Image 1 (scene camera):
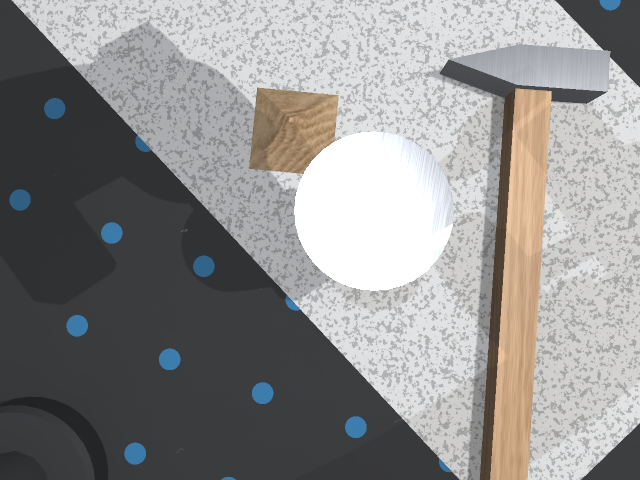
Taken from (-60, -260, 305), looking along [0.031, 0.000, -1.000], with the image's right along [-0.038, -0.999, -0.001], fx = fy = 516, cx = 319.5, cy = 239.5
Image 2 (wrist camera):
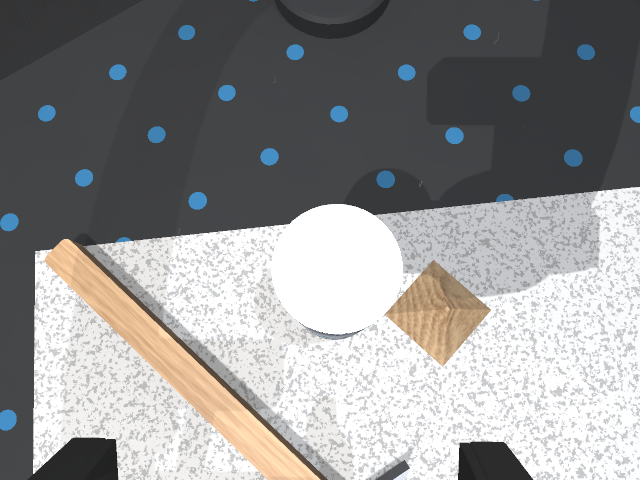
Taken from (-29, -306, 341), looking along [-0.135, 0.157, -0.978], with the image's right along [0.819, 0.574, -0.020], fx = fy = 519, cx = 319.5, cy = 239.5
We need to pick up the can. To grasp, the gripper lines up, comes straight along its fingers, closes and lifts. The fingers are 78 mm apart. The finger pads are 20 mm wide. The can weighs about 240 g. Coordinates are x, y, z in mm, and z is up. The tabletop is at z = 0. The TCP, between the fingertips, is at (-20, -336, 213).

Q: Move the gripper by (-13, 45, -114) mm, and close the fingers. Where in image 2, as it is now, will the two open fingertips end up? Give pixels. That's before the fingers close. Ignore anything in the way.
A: (256, 315) and (425, 316)

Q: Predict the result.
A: It's held firmly, and lifts cleanly.

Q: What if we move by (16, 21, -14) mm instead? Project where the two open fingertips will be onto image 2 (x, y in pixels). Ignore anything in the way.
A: (237, 432) and (540, 435)

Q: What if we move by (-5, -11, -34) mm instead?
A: (129, 471) and (394, 474)

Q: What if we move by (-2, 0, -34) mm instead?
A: (160, 446) and (423, 448)

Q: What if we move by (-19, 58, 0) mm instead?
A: (205, 231) and (514, 232)

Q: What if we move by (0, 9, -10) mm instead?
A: (157, 438) and (466, 441)
